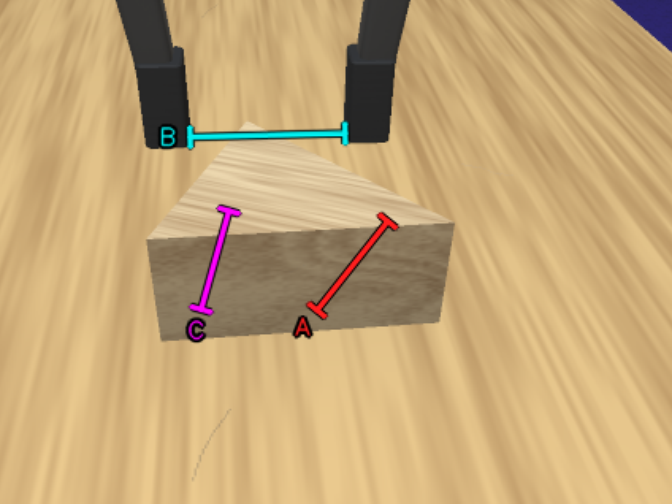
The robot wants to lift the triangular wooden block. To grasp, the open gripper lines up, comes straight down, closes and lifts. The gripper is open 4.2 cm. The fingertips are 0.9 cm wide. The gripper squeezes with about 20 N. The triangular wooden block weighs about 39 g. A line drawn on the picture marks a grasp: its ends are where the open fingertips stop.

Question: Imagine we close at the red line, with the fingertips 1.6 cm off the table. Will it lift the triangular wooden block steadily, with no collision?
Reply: Yes.
